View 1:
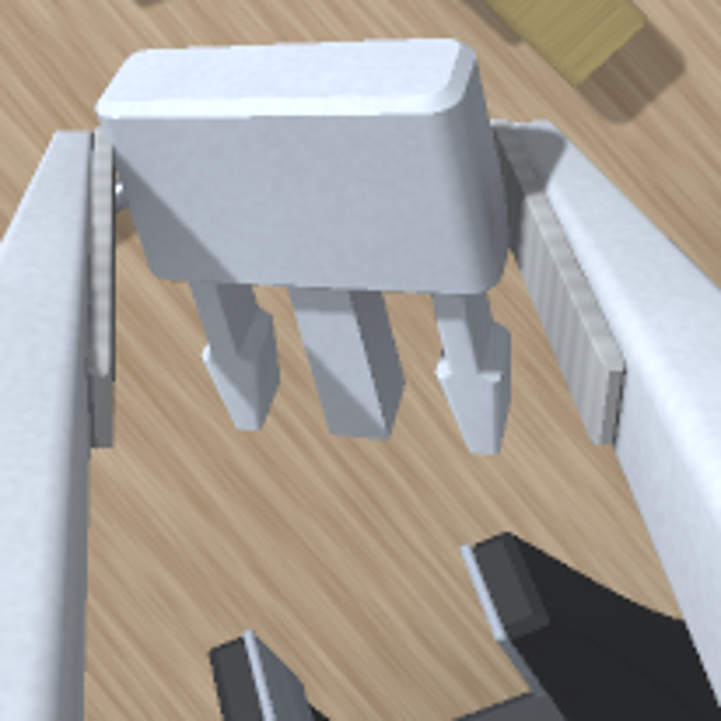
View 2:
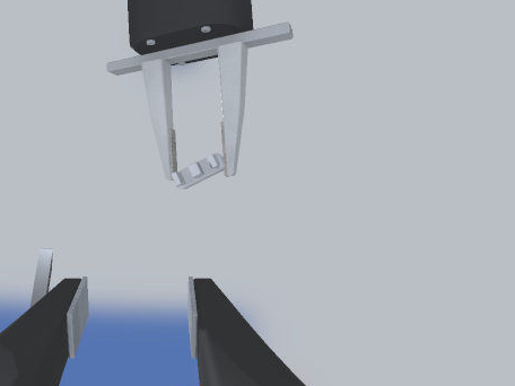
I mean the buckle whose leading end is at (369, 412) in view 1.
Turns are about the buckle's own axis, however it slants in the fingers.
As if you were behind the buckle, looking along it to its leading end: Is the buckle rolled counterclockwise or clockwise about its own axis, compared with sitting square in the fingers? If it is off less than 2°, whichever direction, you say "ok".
Clockwise

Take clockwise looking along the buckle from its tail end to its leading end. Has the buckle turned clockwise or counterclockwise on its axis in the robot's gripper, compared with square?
Clockwise

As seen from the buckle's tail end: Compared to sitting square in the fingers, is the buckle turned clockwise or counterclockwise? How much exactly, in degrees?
Clockwise, 22°

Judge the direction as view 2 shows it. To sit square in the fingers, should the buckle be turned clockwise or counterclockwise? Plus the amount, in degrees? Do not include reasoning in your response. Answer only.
Clockwise, 22°
